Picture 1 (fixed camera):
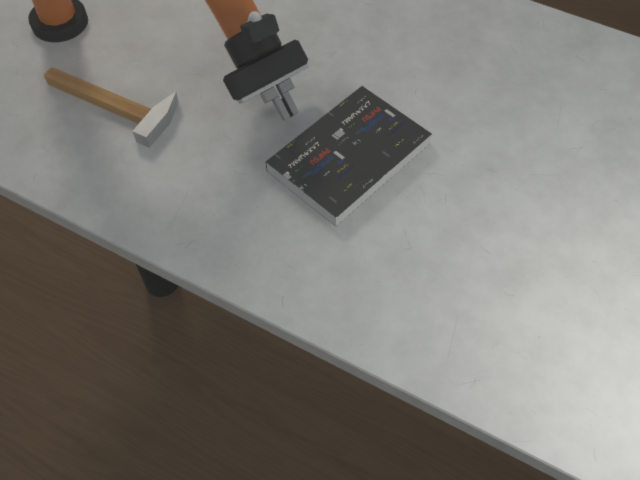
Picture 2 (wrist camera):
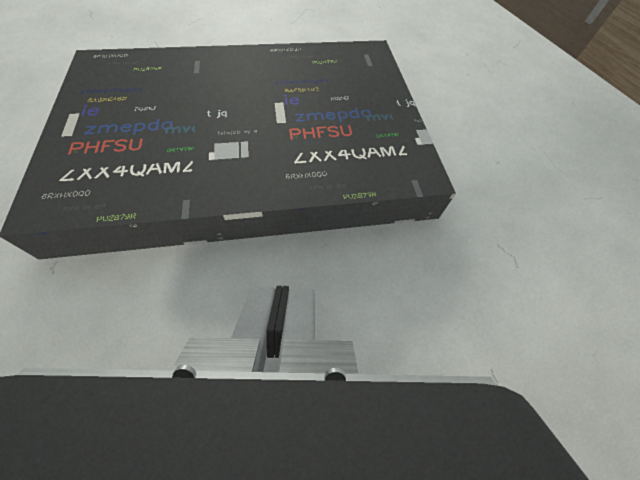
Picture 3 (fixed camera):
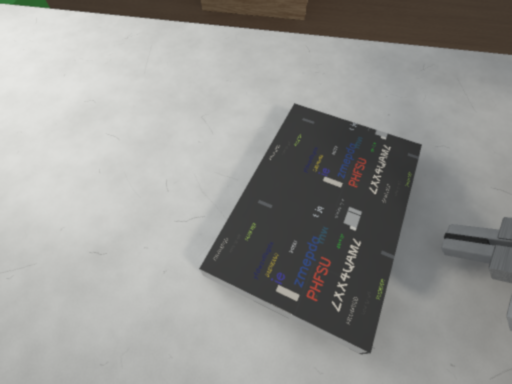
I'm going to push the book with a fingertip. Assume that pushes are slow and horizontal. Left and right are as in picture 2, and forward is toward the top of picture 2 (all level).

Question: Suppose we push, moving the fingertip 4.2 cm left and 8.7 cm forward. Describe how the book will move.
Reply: It slides, and turns clockwise by about 15° (seen from above).

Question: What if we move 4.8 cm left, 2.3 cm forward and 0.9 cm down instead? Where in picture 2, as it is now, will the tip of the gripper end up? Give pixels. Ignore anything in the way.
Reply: [182, 255]

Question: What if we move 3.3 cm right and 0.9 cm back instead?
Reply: [363, 320]

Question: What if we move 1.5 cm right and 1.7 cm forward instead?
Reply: [320, 259]
